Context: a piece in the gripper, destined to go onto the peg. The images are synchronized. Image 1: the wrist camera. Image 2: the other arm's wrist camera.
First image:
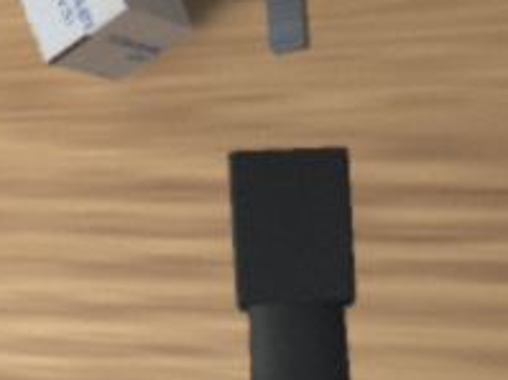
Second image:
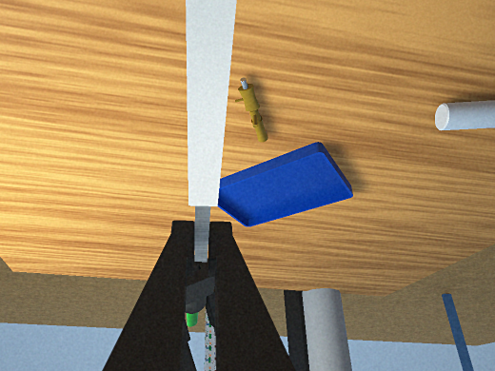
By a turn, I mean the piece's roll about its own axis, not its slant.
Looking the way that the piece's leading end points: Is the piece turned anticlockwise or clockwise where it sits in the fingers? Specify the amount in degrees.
0°

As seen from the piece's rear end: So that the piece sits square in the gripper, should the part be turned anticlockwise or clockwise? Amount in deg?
0°
